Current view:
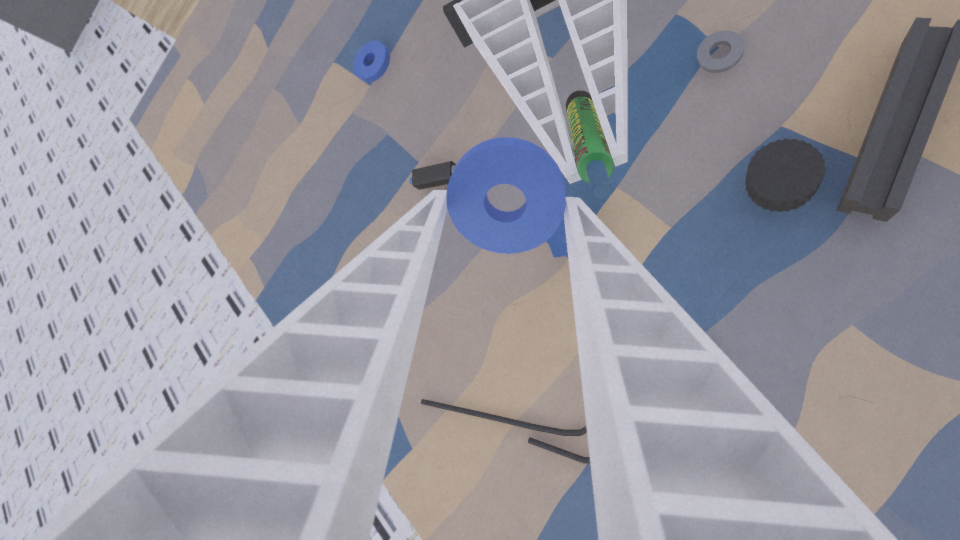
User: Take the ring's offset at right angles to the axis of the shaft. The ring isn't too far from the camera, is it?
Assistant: No, it isn't.
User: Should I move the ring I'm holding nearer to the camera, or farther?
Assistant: I should move it farther.
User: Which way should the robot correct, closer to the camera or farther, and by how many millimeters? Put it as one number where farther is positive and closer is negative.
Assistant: +4.6 mm
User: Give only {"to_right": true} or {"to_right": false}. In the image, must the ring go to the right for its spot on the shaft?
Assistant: {"to_right": true}
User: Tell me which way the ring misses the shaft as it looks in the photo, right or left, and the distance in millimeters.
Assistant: Left, 29.1 millimeters
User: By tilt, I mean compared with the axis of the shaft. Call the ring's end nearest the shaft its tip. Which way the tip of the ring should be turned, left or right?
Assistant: It should be turned to the left.
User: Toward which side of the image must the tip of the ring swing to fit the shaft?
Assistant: Left
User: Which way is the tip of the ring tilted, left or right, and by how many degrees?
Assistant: Right, 2 degrees
